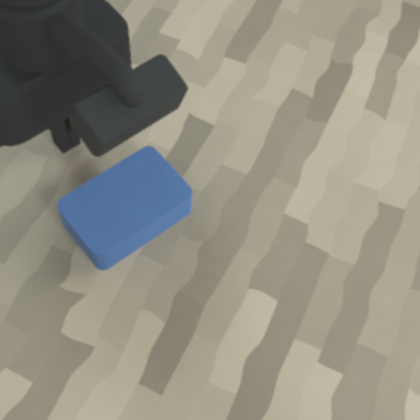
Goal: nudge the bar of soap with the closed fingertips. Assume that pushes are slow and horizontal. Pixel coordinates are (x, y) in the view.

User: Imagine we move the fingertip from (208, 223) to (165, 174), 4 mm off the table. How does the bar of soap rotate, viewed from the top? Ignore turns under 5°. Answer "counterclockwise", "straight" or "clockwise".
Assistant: counterclockwise
